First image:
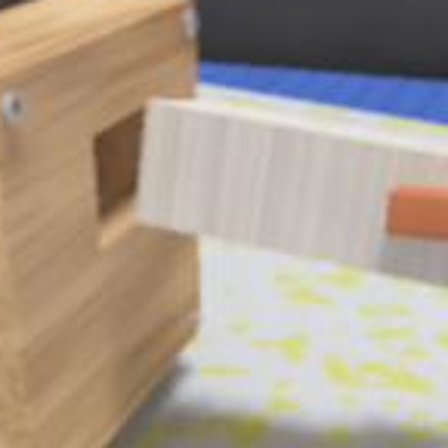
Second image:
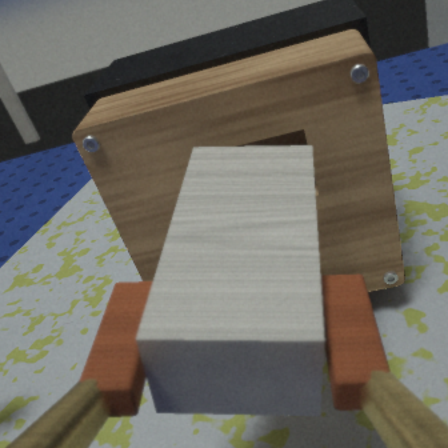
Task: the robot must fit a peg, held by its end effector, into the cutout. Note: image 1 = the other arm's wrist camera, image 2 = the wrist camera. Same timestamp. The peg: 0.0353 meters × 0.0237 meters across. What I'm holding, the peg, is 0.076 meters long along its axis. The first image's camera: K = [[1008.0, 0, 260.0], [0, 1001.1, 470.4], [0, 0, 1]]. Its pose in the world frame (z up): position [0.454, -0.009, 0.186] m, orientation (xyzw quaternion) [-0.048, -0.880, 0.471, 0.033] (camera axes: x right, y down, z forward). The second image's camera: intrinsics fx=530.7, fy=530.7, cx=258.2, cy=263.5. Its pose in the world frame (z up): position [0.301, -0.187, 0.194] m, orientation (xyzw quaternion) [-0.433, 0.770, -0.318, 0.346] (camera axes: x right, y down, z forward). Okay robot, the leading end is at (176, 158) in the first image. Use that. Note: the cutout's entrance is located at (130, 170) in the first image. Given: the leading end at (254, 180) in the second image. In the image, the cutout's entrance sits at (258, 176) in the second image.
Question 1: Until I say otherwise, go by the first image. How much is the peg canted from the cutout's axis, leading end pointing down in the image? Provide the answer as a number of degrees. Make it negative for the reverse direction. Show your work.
Leading end at (176, 158)
30 mm back along its center line: (307, 184)
If it were straight, that would be at (310, 172)
The difference has a component of 12.0 px down in the image
At about 4.96 px/mm, that's 12.0 / 4.96 = 2.4 mm
Its rear end leans asin(2.4 / 30) = 5° that way, so its leading end points up in the image
So: -5

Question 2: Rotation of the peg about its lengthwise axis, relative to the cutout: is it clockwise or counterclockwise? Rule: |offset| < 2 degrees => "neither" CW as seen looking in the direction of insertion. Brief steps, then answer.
Across its leading end, its midline runs from (170, 213) to (183, 100)
Matched to the cutout, that would run from (175, 210) to (178, 102)
So it's rolled about 13° clockwise
So: clockwise

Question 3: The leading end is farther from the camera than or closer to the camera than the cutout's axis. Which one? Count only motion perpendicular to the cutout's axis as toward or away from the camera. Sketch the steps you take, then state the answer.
The first image: leading end at (176, 158), cutout at (130, 170)
The second image: leading end at (254, 180), cutout at (258, 176)
Let g be the gap along the axis, d the offset away from the first image's camera, and s the offset downward in the first image
s ≈ -3.7 mm
In the first image it looks 9.6 mm out along the axis: 0.92 g + 0.4 d = 9.6
In the second image it looks -1.4 mm across the axis (right is positive): 1.0 d - 0.04 s = -1.4
Solving: g = 11.1 mm, d = -1.5 mm
So: closer

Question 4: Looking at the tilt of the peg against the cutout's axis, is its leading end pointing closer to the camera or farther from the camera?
farther

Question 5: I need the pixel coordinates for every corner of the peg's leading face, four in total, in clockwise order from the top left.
(147, 100), (214, 101), (200, 206), (135, 221)

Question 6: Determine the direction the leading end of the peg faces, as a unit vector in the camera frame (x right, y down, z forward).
[-0.93, -0.26, 0.25]

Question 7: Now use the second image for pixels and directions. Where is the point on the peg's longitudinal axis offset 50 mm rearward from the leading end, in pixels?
(242, 290)

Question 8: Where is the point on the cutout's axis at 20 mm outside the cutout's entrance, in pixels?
(258, 205)

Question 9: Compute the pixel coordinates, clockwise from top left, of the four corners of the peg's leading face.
(193, 147), (312, 145), (310, 212), (202, 212)

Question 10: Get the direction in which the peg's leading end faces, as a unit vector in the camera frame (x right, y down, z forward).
[0.05, -0.64, 0.77]

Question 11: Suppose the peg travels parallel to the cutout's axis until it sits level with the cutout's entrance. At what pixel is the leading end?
(254, 165)

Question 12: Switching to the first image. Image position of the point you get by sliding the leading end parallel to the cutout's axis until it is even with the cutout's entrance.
(129, 153)
